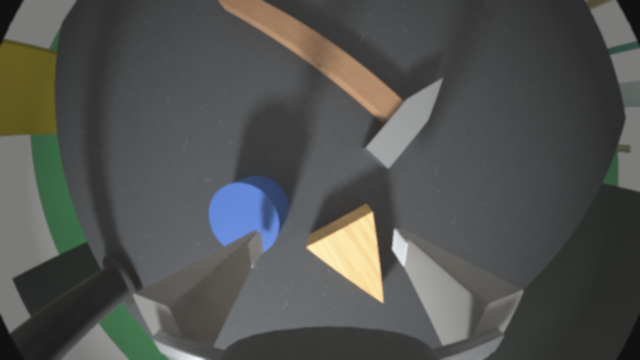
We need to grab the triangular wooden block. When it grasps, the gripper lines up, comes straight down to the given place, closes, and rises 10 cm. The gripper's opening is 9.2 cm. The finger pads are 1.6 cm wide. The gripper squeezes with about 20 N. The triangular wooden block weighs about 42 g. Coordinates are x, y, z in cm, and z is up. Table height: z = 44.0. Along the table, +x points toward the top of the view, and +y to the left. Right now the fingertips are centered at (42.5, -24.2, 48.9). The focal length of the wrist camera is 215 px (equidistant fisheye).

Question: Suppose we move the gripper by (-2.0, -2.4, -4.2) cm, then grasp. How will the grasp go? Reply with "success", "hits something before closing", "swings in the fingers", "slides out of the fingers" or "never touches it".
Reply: success

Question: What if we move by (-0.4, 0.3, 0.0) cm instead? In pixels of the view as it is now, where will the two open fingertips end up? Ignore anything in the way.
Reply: (259, 245) and (388, 244)

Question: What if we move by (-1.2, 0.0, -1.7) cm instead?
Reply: (269, 245) and (385, 244)

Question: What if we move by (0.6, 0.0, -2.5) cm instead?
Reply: (270, 221) and (385, 220)

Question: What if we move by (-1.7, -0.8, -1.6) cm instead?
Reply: (279, 252) and (394, 250)

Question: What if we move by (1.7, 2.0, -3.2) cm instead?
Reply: (249, 205) and (360, 204)

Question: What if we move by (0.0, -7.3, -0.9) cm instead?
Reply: (365, 237) and (468, 228)

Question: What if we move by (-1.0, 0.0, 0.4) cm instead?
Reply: (262, 255) and (393, 254)
